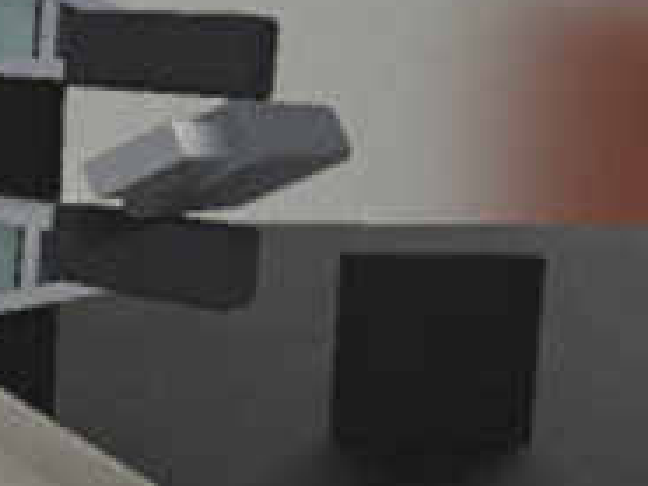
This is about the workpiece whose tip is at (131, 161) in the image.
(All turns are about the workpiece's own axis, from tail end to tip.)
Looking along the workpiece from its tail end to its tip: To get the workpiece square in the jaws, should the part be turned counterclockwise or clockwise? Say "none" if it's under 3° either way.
Counterclockwise

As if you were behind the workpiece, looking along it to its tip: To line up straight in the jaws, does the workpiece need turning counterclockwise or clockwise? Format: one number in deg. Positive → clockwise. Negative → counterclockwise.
-30

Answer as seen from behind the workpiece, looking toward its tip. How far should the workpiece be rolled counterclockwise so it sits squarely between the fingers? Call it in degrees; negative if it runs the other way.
30

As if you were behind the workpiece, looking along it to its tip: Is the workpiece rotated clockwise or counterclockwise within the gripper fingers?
Clockwise
